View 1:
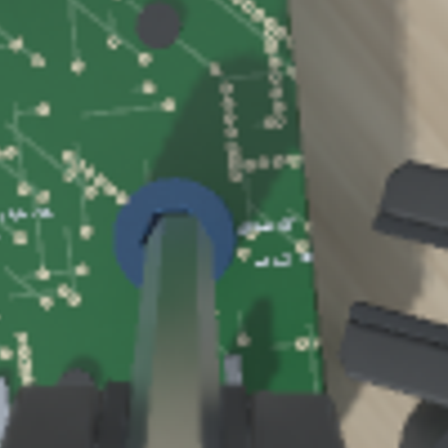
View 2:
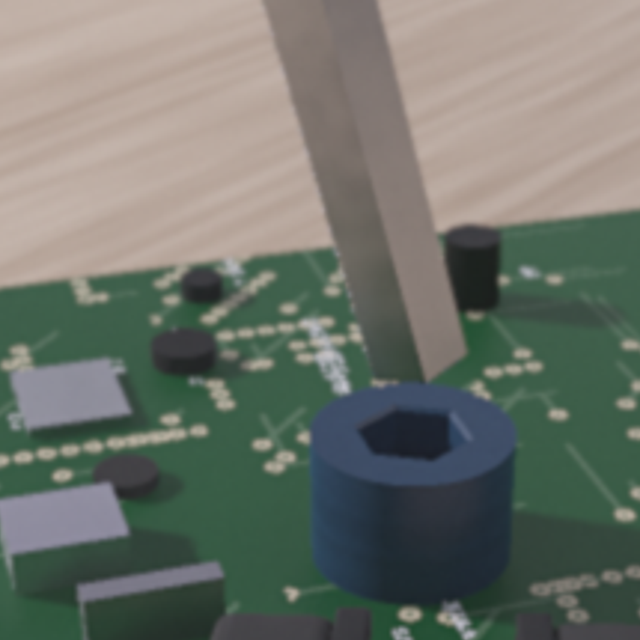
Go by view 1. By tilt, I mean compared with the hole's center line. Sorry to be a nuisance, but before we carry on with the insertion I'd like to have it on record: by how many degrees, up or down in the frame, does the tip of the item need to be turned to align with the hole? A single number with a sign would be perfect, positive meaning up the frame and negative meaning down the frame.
-15°
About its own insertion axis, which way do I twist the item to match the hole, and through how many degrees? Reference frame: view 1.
Counterclockwise, through 8 degrees.
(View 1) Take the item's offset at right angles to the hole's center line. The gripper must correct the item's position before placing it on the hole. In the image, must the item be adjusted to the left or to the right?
To the left
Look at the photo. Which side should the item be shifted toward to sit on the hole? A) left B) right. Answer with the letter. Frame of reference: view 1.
A
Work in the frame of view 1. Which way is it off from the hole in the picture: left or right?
Right
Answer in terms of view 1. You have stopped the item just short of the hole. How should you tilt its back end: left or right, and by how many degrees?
Left, 4°
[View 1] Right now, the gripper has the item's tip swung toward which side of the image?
Left
